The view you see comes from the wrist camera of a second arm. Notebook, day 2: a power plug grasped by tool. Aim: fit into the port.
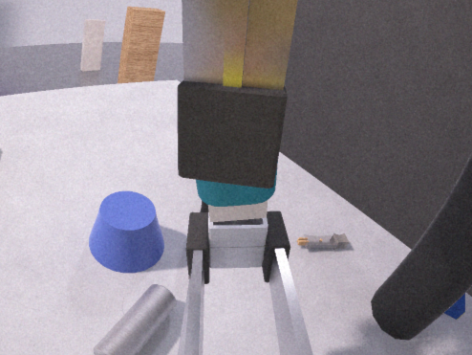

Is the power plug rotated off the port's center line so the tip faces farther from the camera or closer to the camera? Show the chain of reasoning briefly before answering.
If it were straight, the power plug would be seen about 49° from end-on
It's seen about 41° from end-on
Its tail end leans 49 - 41 = 8° closer to the camera, so its tip points farther from the camera
Answer: Farther
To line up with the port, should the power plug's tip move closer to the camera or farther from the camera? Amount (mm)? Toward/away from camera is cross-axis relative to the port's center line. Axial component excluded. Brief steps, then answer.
Tip at [237, 207], port at [237, 214]
Gap along the axis ≈ 12.4 mm
Pushed straight in, it lands at [235, 234]
Its miss has a component of 19.9 px closer to the camera
Scale that way ≈ 1.89 px/mm
Offset = 19.9 / 1.89 = 10.5 mm
Answer: 10.5 mm farther
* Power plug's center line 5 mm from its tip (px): [236, 197]
